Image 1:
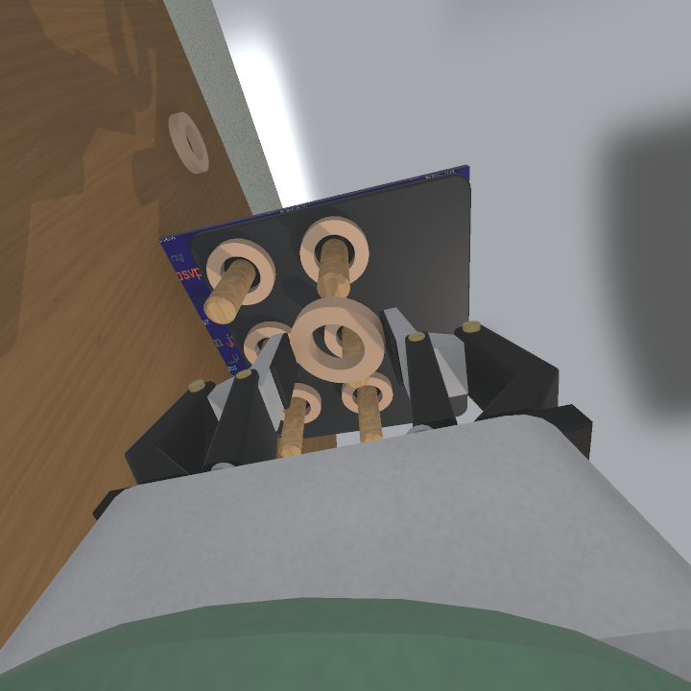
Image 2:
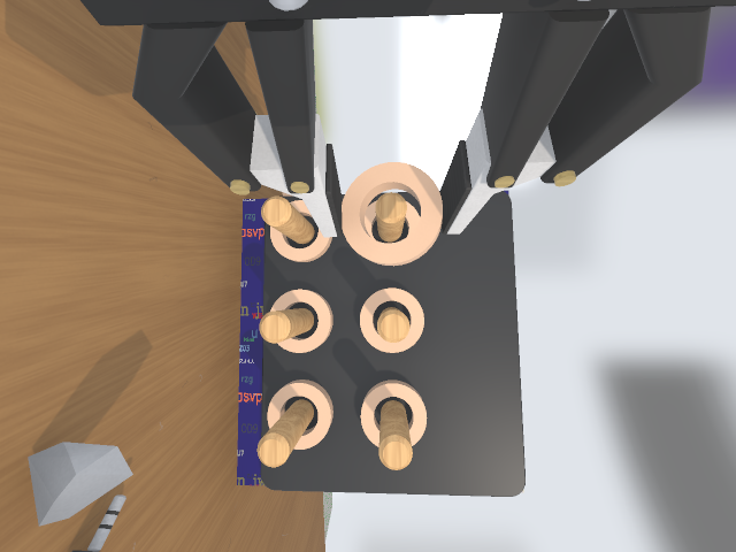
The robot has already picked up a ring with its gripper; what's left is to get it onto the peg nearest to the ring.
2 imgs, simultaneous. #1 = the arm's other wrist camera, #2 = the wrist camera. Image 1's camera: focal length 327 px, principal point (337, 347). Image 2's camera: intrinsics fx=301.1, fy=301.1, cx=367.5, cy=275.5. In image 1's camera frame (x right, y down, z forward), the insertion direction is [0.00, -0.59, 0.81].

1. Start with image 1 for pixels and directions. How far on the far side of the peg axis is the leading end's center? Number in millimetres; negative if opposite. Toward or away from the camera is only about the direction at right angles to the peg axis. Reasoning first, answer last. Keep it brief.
Image 1: leading end at (339, 336), peg at (333, 289)
Image 2: leading end at (392, 217), peg at (391, 206)
Let g be the gap along the axis, d the offset away from image 1's camera, and s the offset to the right in image 1
s ≈ 2.7 mm
In image 1 it looks 19.0 mm out along the axis: 0.44 g + 0.9 d - 0.02 s = 19.0
In image 2 it looks -4.3 mm out along the axis: 0.3 g - 0.94 d - 0.16 s = -4.3
Solving: g = 21.1 mm, d = 10.9 mm
=> 10.9
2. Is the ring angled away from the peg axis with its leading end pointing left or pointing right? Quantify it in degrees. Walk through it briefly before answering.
Leading end at (339, 336)
10 mm back along its center line: (335, 352)
If it were straight, that would be at (339, 351)
The difference has a component of 4.3 px left
At about 2.58 px/mm, that's 4.3 / 2.58 = 1.7 mm
Its back end leans asin(1.7 / 10) = 10° that way, so its leading end points right
=> right, 10°
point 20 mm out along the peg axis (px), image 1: (332, 312)
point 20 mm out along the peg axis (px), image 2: (391, 190)
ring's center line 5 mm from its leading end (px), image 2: (390, 214)
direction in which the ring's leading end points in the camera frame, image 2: [0.23, 0.07, 0.97]
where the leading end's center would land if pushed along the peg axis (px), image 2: (391, 230)
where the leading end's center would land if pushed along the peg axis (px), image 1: (339, 311)
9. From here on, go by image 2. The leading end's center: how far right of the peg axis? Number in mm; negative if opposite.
1.0
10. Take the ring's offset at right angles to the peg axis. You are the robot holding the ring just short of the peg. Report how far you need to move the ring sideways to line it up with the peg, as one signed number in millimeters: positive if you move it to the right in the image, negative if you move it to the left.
-1.0 mm
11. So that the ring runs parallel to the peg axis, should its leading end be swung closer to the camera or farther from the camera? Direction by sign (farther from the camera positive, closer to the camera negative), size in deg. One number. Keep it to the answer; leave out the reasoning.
-1
